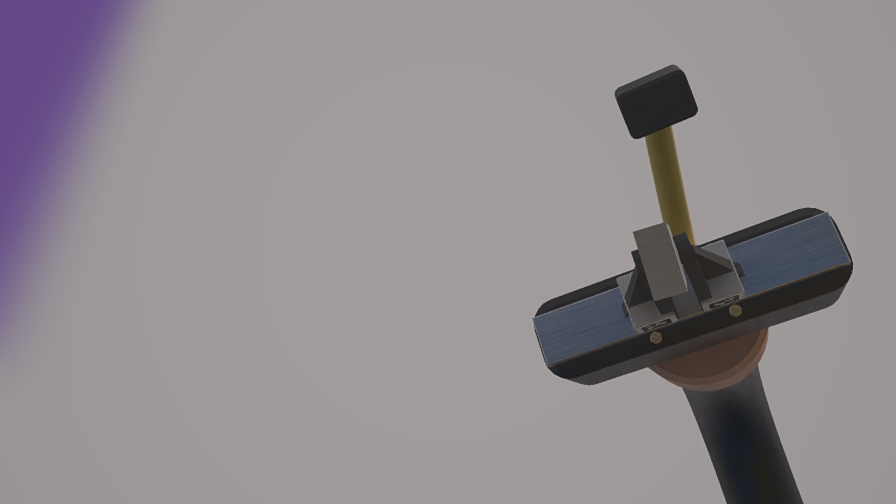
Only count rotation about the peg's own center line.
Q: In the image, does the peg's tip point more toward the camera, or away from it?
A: Toward
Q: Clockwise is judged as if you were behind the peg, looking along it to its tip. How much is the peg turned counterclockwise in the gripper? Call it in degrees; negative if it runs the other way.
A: +4
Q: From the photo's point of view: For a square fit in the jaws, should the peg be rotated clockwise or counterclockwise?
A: Counterclockwise
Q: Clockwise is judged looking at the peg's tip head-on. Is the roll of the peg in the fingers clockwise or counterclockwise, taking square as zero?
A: Clockwise
